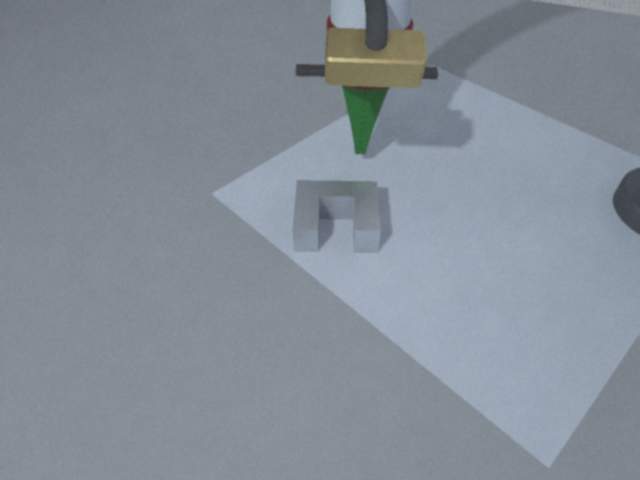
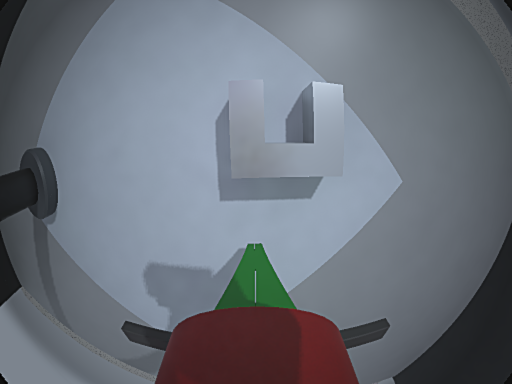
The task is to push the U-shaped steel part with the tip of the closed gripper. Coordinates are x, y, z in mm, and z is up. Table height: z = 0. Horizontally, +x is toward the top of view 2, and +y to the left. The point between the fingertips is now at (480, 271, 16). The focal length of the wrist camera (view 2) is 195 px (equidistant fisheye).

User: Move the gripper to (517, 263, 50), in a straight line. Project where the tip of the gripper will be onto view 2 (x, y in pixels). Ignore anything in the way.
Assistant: (271, 218)

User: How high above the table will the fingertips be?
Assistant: 50 mm

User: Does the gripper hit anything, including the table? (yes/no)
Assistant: no
